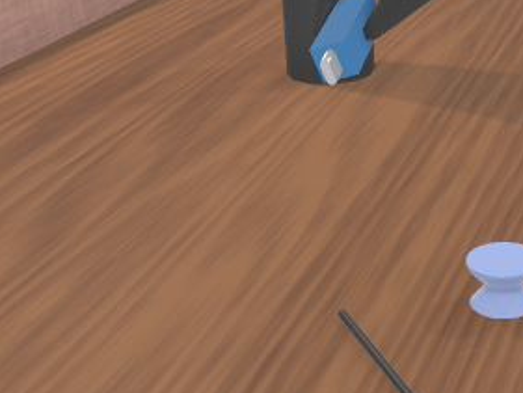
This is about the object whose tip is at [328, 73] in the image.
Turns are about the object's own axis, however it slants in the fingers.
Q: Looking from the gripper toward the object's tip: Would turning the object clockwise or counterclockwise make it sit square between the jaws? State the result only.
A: counterclockwise
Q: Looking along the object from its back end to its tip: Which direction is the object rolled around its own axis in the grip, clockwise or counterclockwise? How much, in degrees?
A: clockwise, 13.2 degrees
